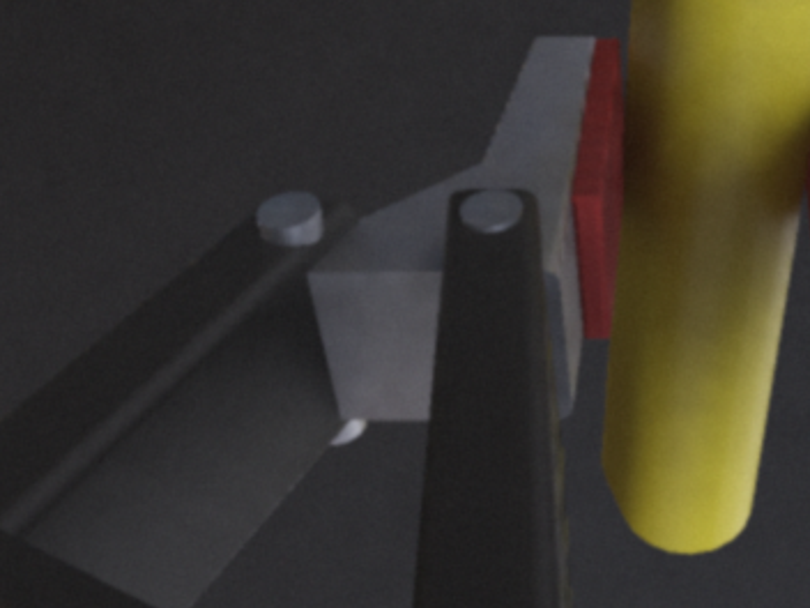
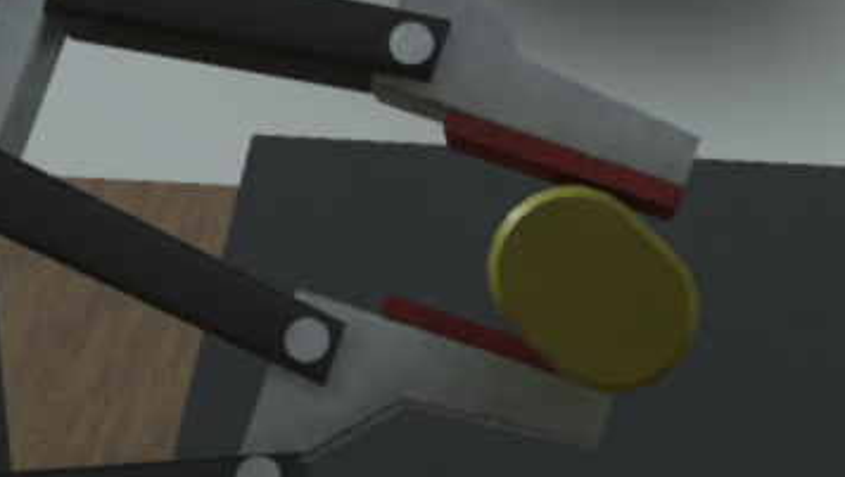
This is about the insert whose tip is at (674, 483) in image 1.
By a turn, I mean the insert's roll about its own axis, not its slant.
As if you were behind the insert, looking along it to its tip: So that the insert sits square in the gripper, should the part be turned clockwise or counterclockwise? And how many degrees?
Clockwise, 24 deg

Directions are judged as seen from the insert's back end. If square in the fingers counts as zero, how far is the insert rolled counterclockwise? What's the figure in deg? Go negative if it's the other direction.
24

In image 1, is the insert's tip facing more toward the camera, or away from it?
Away

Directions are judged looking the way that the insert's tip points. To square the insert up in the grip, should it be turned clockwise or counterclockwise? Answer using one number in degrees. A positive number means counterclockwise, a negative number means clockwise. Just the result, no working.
-24

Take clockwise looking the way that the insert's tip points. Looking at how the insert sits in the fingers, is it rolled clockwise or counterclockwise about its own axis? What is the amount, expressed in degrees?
Counterclockwise, 24 deg
